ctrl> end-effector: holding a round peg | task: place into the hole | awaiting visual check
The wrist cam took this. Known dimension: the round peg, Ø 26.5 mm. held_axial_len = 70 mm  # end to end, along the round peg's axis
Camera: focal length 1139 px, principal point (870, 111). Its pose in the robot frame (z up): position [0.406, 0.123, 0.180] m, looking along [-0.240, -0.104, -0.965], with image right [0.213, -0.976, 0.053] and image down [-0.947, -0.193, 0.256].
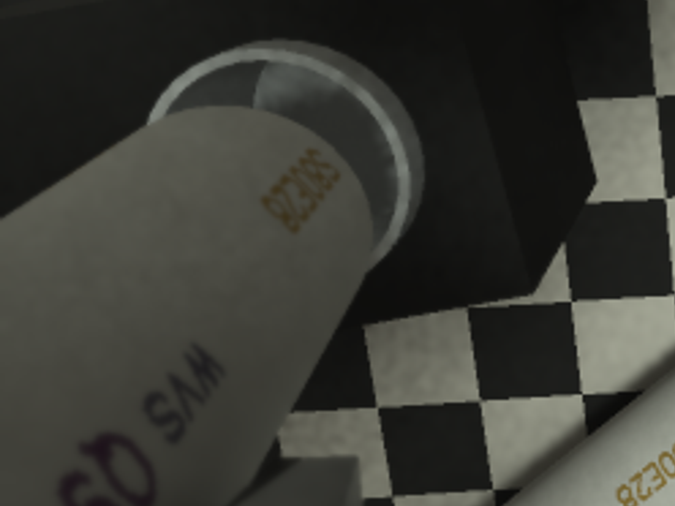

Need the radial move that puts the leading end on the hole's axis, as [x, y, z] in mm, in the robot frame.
[-0.7, 3.6, 0.0]
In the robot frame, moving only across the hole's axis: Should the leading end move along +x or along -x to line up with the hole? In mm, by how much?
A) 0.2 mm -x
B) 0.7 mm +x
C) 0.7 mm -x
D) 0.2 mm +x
C
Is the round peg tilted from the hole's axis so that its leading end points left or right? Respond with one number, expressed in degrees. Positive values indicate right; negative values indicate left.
-9
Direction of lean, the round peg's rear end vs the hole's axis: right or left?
right
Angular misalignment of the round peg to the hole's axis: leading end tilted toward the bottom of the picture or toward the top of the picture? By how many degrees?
0 degrees
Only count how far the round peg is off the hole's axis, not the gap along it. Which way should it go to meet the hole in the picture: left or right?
Left
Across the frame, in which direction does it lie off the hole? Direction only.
right
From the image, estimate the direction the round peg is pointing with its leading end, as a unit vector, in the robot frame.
[-0.04, 0.15, -0.99]
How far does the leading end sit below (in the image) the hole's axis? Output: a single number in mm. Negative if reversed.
+0.1
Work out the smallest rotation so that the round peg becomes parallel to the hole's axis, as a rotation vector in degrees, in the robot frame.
[-9, -2, 0]
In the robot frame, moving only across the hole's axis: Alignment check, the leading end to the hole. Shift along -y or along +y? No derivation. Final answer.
+y
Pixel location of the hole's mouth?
(276, 176)
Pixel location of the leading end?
(233, 231)
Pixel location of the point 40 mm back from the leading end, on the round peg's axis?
(45, 434)
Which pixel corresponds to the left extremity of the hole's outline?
(154, 178)
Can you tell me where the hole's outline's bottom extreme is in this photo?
(292, 286)
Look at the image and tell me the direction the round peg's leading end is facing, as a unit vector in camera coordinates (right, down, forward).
[-0.21, -0.25, 0.95]
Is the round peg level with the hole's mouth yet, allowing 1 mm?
no
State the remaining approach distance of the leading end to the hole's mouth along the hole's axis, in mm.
17.9 mm
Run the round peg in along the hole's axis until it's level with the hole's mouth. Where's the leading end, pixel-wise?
(308, 176)
